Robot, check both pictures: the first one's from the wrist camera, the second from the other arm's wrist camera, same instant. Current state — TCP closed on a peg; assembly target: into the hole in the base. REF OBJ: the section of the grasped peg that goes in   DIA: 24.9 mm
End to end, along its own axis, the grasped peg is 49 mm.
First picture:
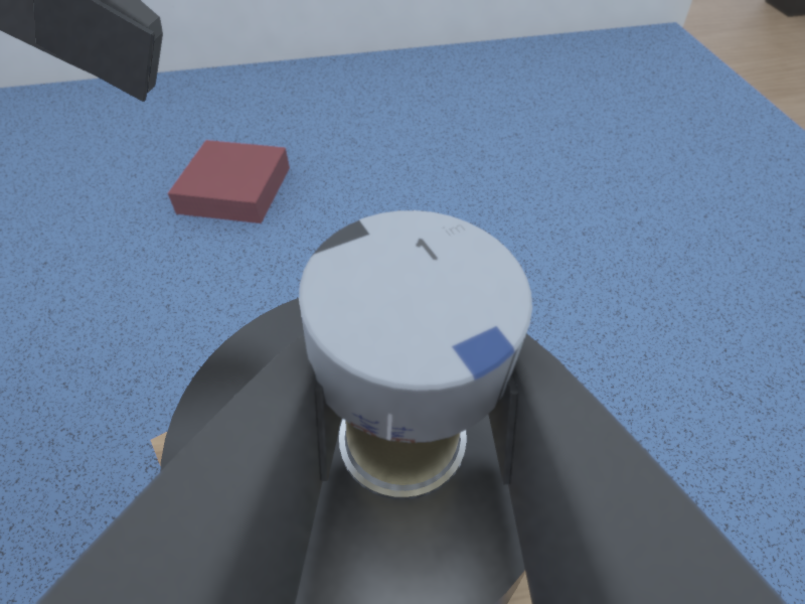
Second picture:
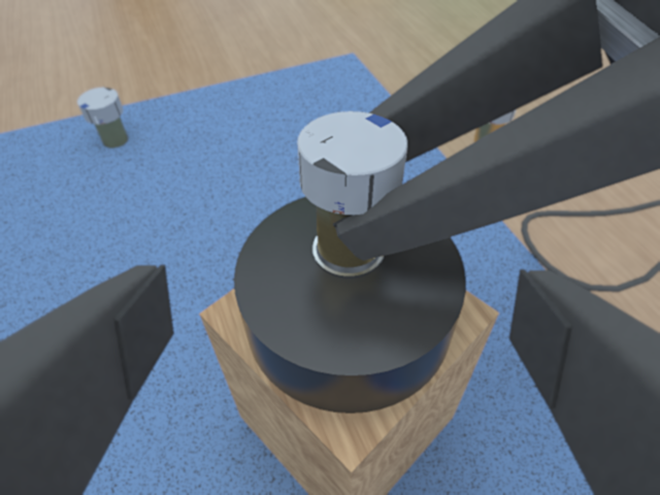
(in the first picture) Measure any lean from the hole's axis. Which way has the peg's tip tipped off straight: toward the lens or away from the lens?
Away from the lens, by 2°.
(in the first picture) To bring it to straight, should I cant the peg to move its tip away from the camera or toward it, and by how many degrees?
Tip toward the camera, 2°
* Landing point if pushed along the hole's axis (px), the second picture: [348, 247]
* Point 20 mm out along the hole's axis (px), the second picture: [349, 212]
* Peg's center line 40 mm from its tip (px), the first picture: [413, 321]
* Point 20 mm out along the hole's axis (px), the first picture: [401, 386]
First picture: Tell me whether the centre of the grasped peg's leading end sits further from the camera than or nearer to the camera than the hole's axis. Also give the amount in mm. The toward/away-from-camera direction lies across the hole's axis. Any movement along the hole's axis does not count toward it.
0.0 mm
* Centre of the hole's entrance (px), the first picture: [402, 434]
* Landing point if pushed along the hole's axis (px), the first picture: [402, 434]
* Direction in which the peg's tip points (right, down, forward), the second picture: [0.00, 0.70, 0.72]
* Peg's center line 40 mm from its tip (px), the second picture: [351, 161]
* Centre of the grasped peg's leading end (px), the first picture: [402, 429]
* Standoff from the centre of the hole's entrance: 2.1 mm
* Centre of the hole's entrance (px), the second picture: [348, 247]
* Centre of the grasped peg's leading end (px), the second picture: [348, 244]
